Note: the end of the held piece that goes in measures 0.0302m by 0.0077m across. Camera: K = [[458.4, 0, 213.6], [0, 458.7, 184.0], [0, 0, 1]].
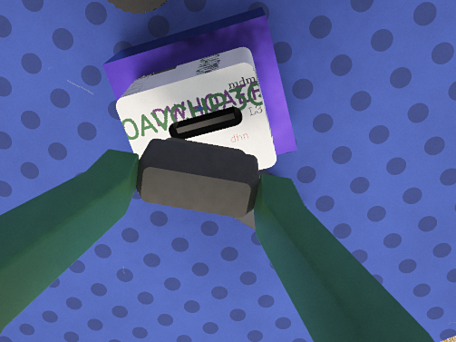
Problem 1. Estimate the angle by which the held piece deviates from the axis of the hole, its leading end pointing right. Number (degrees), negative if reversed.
1
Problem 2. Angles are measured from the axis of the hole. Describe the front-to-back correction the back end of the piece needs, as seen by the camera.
Leaning away from the camera
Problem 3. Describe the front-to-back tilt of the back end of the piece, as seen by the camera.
Leaning toward the camera
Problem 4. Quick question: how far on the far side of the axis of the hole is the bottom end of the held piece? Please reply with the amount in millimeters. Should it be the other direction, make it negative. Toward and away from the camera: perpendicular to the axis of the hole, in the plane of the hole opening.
2
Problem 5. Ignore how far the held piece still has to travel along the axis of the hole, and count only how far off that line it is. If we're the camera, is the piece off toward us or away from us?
away from us
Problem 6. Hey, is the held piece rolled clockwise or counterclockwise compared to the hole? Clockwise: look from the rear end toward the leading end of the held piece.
Clockwise
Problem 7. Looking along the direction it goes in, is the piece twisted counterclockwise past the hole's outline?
No.
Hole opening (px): (205,124)
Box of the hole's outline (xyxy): [168, 106, 242, 140]
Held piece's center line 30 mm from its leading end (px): (196,188)
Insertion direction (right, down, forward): [0.04, -0.44, 0.90]
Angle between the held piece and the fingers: 3 deg
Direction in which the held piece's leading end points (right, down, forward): [0.06, -0.41, 0.91]
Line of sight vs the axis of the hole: 19 deg
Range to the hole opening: 18.6 cm
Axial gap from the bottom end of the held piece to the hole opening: 25 mm
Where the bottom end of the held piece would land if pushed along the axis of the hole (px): (208,129)
